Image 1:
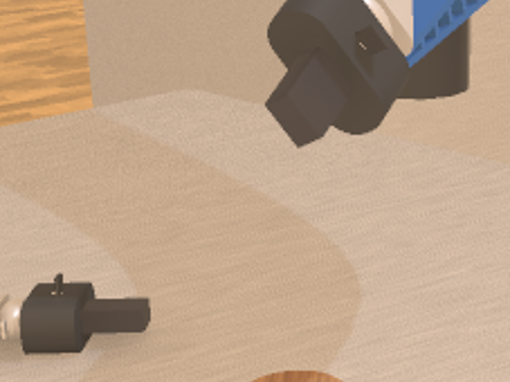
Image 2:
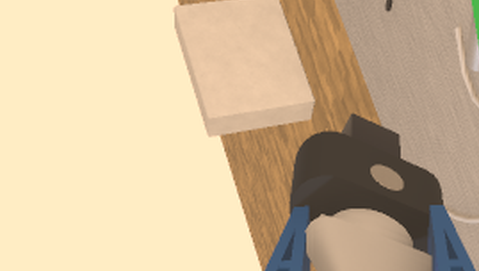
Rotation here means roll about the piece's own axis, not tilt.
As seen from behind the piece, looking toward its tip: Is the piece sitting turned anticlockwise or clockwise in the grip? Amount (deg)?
Clockwise, 27 deg

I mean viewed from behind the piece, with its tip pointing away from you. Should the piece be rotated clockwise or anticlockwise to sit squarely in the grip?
Anticlockwise

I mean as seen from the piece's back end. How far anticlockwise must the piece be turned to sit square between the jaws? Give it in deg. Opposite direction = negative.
27

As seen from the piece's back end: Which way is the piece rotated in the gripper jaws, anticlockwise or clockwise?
Clockwise
